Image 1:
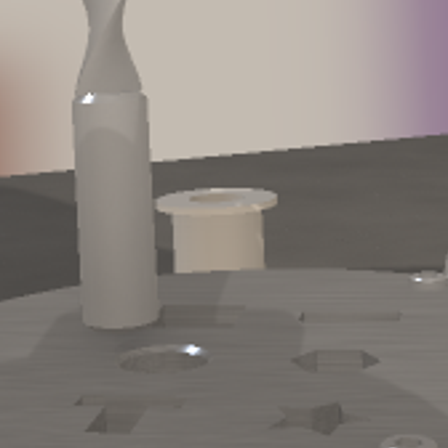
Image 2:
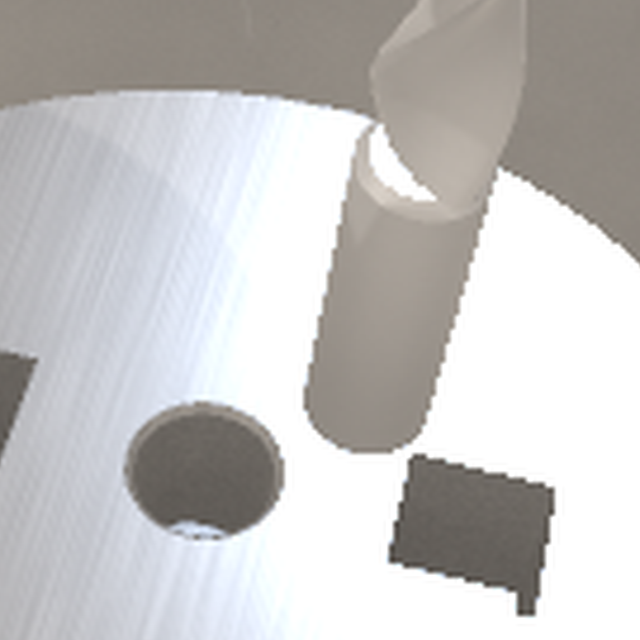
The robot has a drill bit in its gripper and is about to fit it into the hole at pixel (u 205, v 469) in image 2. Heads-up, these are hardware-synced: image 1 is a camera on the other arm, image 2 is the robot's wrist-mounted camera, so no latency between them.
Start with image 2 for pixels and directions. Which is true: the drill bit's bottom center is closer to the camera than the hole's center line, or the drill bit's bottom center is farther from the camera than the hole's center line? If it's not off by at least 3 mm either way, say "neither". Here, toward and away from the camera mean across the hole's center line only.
Farther
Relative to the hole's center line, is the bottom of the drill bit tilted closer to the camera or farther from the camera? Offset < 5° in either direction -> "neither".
neither
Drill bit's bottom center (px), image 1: (121, 326)
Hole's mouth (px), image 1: (163, 358)
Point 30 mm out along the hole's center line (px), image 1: (153, 160)
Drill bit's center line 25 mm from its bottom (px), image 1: (113, 172)
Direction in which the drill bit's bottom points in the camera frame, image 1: [0.05, 1.00, -0.02]
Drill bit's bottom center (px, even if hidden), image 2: (365, 408)
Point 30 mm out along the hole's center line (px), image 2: (235, 276)
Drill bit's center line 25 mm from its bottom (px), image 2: (404, 250)
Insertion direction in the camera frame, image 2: [-0.20, 0.62, 0.76]
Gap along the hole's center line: 1.5 mm
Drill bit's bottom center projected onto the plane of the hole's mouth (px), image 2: (362, 416)
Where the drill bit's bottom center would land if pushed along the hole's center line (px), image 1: (121, 335)
